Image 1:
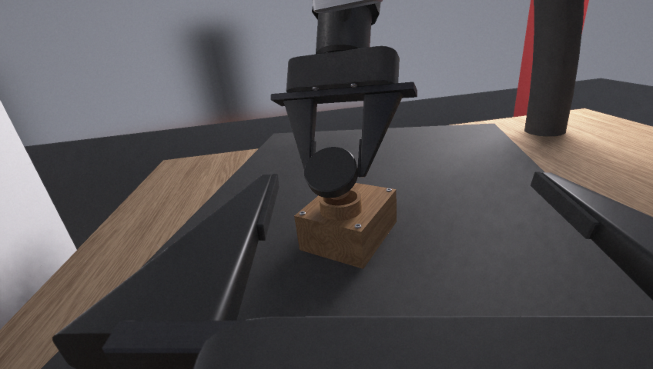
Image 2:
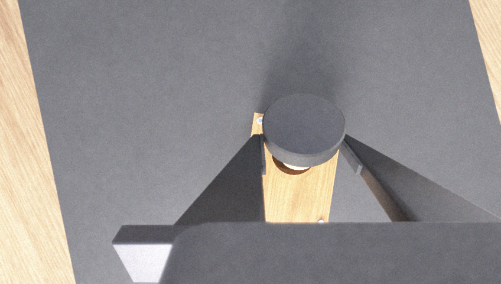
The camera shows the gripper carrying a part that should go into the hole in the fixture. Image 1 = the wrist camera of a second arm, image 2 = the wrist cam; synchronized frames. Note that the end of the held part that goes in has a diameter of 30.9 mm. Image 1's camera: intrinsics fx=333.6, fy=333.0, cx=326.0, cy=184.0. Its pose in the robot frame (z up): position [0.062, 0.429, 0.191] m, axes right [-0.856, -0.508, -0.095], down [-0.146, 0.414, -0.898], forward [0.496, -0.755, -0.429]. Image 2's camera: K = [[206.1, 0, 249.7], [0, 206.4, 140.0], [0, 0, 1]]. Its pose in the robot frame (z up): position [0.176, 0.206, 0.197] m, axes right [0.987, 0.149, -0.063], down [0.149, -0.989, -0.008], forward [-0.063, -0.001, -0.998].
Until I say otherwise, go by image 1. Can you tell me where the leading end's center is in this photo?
(338,187)
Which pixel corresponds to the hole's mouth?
(340,196)
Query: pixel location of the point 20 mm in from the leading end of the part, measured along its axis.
(333,176)
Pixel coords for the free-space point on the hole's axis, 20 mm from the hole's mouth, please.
(338,176)
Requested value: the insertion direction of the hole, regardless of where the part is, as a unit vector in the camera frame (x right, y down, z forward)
[0.10, 0.90, 0.43]
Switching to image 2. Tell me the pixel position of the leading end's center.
(297,153)
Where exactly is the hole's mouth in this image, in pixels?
(293,152)
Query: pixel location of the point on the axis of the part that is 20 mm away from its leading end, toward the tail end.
(300,135)
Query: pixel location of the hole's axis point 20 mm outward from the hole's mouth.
(298,154)
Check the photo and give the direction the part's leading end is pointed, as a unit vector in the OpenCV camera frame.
[0.10, 0.57, 0.81]
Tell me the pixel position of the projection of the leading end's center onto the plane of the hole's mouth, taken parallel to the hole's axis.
(295,152)
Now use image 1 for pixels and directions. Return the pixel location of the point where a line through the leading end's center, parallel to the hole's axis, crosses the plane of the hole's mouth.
(338,196)
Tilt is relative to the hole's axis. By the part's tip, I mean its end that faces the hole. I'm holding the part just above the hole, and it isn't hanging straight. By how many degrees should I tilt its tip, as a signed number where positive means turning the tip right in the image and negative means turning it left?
-10°
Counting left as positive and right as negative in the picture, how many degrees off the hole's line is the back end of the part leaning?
10°
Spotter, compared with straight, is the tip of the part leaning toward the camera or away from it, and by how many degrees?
Away from the camera, 33°
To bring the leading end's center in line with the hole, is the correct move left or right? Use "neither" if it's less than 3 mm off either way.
neither
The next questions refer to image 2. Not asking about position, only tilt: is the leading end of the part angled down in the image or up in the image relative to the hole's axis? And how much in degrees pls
34° down
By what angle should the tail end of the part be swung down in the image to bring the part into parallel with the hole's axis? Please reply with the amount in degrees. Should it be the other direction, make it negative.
+34
